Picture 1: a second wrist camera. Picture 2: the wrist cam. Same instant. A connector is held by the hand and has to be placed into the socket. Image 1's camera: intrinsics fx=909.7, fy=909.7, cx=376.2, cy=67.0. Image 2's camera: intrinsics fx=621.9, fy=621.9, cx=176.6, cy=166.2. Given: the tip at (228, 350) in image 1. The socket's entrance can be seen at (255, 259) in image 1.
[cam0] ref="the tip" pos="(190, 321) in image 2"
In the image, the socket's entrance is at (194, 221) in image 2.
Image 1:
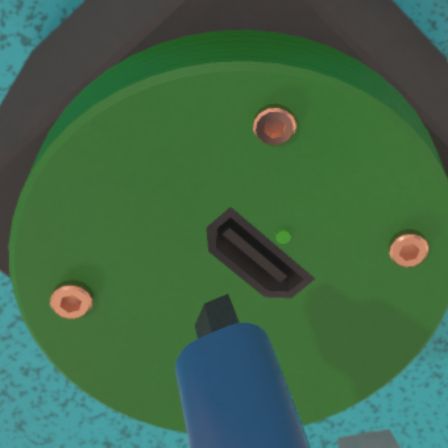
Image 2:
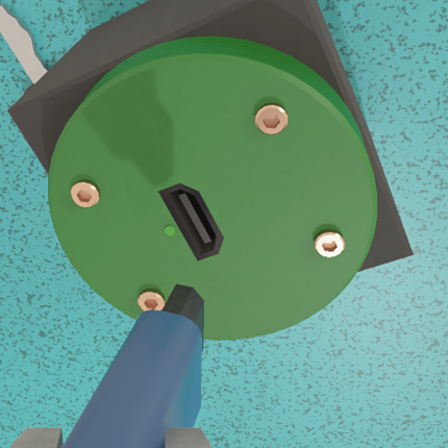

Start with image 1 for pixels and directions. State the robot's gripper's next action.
Tilt the connector's back end 11° left and 5° to the far side, pivoting on its tip. Twist it 27° counterclockwise, as seen from its back end. Move the connector 3 mm right and 4 mm to the far side. Then push it straight in.
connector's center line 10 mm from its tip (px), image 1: (244, 409)
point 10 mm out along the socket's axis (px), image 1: (255, 306)
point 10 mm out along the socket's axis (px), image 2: (188, 251)
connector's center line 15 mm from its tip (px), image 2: (156, 393)
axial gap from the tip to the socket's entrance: 22 mm
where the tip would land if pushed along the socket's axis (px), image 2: (204, 241)
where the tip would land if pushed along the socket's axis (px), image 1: (232, 236)
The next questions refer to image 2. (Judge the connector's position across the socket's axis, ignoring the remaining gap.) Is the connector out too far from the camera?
Yes
